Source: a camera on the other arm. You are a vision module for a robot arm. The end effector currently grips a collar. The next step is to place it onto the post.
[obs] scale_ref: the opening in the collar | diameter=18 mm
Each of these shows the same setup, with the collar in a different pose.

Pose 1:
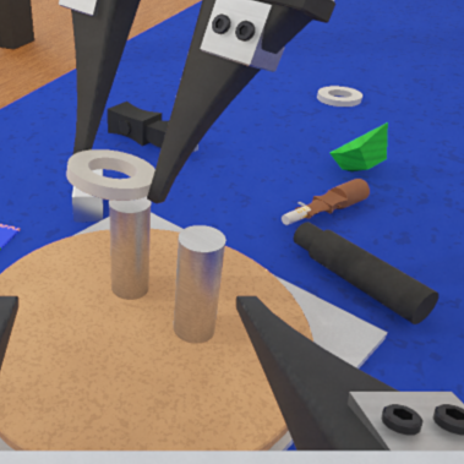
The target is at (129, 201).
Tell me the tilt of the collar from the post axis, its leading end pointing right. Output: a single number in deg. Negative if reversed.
-10
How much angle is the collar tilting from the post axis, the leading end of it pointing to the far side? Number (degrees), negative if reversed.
-3
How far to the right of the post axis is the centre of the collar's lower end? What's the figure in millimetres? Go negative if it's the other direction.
-7
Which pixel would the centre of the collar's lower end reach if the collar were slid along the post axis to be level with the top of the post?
(111, 208)

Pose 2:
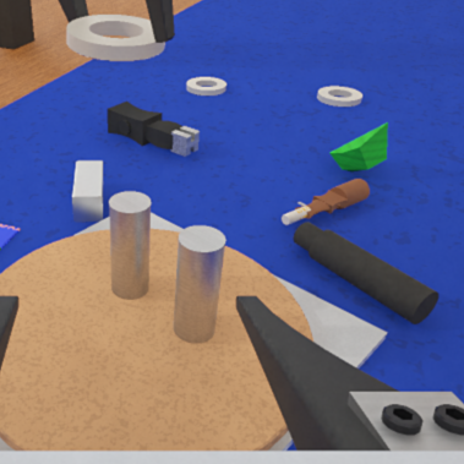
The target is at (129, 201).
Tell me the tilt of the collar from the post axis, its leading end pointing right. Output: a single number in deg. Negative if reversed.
-4
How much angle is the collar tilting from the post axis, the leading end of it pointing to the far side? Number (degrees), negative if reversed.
3
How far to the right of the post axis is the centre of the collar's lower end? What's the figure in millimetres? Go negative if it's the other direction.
-5
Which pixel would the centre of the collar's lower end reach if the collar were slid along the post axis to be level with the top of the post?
(117, 196)

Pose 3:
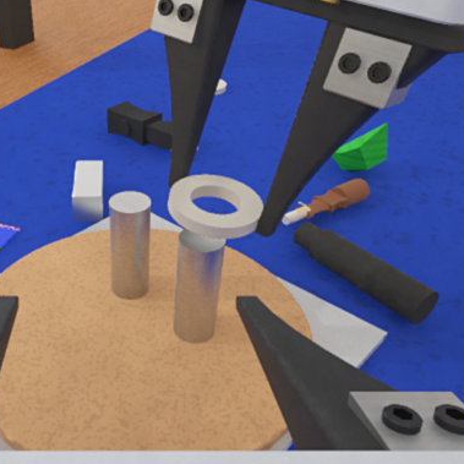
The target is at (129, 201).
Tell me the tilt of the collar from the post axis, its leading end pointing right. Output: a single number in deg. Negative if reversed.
-5
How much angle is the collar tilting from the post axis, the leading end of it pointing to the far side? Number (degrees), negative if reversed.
3
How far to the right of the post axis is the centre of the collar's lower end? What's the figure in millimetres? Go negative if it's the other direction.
31
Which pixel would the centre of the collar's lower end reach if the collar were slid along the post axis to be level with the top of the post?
(212, 222)

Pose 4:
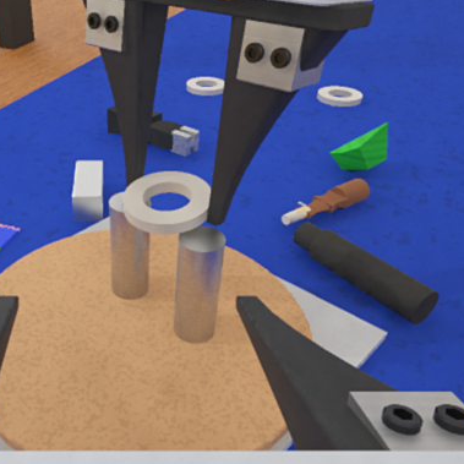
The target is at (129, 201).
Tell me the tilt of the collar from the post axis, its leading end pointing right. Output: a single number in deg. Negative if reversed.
5
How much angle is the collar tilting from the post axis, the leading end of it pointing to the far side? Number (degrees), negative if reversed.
6
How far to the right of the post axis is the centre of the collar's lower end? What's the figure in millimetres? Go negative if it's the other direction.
14
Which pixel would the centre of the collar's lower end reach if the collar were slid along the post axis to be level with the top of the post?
(167, 211)
